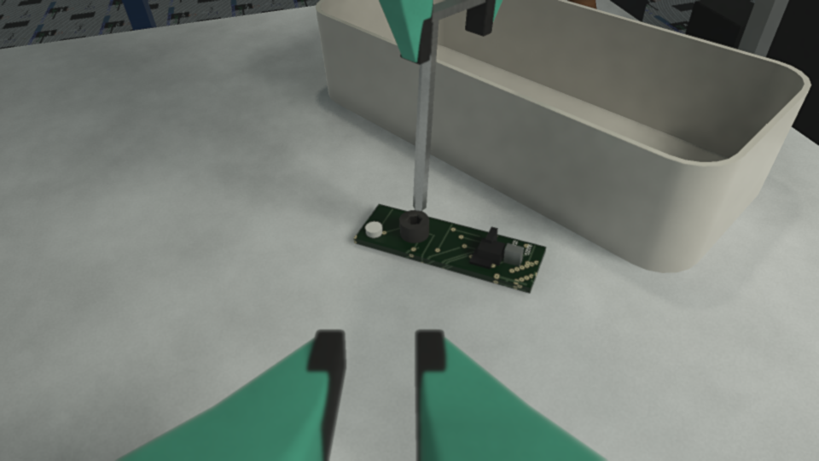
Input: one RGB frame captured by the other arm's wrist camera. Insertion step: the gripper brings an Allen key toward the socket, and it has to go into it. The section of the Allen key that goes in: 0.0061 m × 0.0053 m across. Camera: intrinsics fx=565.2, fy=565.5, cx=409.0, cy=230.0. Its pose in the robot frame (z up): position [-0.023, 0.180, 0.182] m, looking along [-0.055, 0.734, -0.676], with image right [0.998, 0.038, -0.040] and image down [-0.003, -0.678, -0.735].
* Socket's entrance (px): (414, 219)
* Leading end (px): (419, 207)
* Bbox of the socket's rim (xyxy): [407, 215, 421, 223]
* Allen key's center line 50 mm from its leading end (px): (425, 103)
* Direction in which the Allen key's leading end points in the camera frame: [-0.03, 0.77, 0.64]
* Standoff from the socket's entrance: 8.0 mm
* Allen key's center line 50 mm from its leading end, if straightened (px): (415, 106)
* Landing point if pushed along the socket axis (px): (420, 221)
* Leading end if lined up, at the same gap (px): (413, 205)
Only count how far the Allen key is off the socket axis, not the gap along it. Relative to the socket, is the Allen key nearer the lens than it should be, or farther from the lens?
Nearer
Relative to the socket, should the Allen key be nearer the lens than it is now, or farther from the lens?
Farther
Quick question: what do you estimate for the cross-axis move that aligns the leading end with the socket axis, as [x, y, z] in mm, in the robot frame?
[-2.6, 1.2, 0.0]
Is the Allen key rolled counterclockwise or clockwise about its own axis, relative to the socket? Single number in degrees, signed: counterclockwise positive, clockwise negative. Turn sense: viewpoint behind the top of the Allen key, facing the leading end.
-17
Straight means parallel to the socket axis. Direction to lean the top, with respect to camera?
Toward the camera.
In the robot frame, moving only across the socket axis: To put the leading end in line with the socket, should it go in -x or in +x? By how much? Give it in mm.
-x, 2.6 mm
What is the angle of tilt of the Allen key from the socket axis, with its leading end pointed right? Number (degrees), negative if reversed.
-4
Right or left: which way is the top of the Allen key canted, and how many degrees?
Right, 4 degrees
